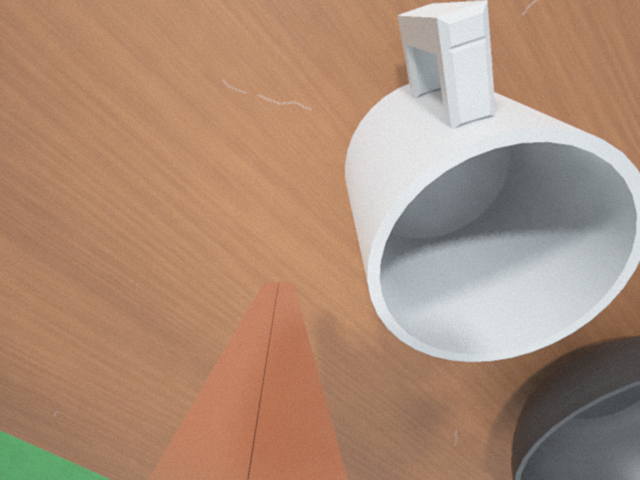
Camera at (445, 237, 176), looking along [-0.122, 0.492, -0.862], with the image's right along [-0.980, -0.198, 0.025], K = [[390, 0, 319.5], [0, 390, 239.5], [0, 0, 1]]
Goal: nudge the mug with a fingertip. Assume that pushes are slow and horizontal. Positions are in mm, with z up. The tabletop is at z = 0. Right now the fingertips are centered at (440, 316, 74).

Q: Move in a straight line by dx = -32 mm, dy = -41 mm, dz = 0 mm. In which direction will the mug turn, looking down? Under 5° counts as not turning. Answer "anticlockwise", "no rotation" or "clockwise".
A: clockwise

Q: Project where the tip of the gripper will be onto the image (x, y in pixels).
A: (409, 192)

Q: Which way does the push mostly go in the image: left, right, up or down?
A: right

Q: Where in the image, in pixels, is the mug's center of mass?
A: (450, 184)
